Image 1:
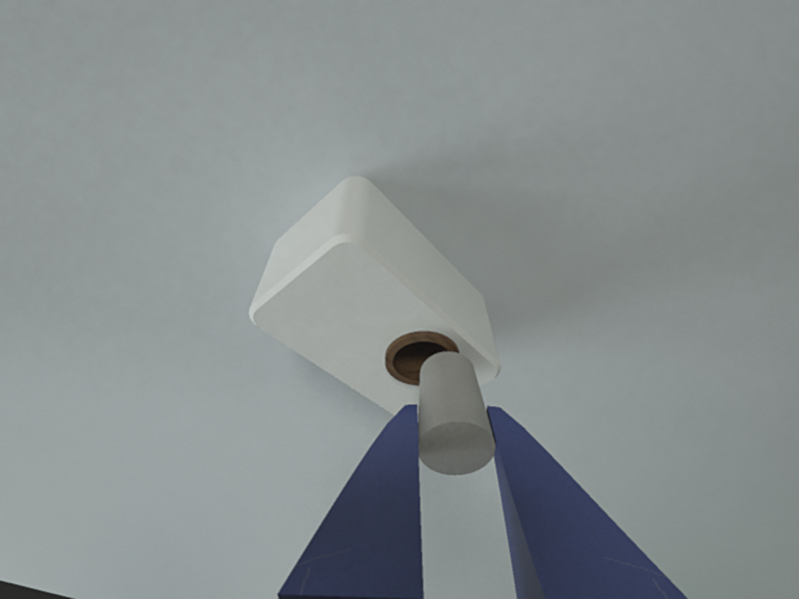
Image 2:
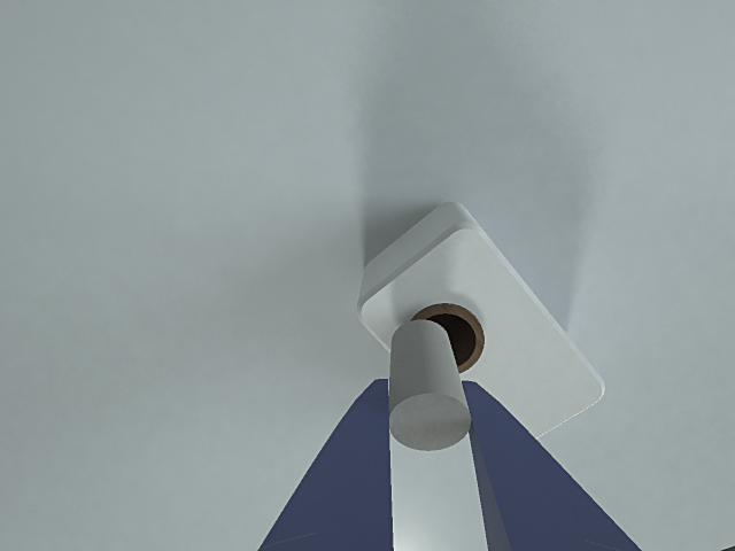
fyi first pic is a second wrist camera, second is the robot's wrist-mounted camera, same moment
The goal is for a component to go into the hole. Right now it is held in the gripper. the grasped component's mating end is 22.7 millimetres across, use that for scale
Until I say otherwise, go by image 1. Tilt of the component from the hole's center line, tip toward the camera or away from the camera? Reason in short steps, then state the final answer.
Tip at (447,373)
30 mm back along its center line: (454,432)
If it were straight, that would be at (455,443)
The difference has a component of 9.6 px toward the camera
At about 1.65 px/mm, that's 9.6 / 1.65 = 5.8 mm
Its rear end leans asin(5.8 / 30) = 11° that way, so its tip points away from the camera
Final answer: away
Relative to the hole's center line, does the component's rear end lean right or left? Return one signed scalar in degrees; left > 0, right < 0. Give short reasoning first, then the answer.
Tip at (447,373)
30 mm back along its center line: (454,432)
If it were straight, that would be at (455,443)
The difference has a component of 1.0 px left
At about 3.07 px/mm, that's 1.0 / 3.07 = 0.3 mm
Its rear end leans asin(0.3 / 30) = 1° that way, so its tip points right
Final answer: 1
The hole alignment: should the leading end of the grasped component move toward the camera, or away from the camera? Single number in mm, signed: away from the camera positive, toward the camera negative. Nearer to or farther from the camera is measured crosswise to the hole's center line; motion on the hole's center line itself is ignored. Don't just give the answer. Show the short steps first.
Image 1: tip at (447,373), hole at (422,362)
Image 2: tip at (419,343), hole at (444,342)
Let g be the gap along the axis, d the offset away from image 1's camera, and s the offset to the right in image 1
s ≈ 9.1 mm
In image 1 it looks 4.9 mm out along the axis: 0.75 g + 0.66 d - 0.02 s = 4.9
In image 2 it looks -1.4 mm out along the axis: 0.47 g - 0.87 d - 0.12 s = -1.4
Solving: g = 4.4 mm, d = 2.7 mm
Final answer: -2.7
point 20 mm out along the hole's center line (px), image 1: (425,404)
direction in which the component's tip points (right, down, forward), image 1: [0.03, -0.50, 0.86]
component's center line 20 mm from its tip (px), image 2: (424,382)
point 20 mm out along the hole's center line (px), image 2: (450,370)
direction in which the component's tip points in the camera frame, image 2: [0.03, -0.50, 0.86]
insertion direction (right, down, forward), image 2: [0.06, -0.33, 0.94]
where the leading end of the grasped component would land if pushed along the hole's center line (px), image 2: (419,337)
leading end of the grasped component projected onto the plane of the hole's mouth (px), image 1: (446,364)
